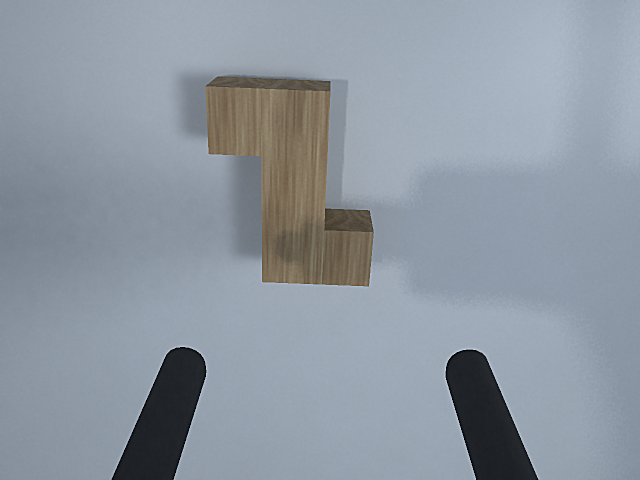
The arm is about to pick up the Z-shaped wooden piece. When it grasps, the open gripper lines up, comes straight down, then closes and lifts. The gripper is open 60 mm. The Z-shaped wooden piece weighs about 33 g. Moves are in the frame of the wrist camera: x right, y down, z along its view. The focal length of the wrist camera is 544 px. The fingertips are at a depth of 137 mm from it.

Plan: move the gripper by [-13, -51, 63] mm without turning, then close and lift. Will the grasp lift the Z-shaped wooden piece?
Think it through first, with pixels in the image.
Open fingertips: [206, 186] and [369, 186]
Their height above the table: 16 mm
Way in: clear.
The fingers overlap it by 6 mm from their tips.
Width at the pads: 22 mm
Once gripped, the pads press on it head-on.
Weight: about 33 g
Center of mass: [295, 184], 1 mm horizontally from the middle of where it's gripped
The pads can hold that.
Answer: Yes.

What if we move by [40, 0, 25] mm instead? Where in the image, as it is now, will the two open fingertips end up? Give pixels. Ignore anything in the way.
[357, 344] and [558, 346]

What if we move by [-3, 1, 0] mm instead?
[195, 367] and [432, 369]
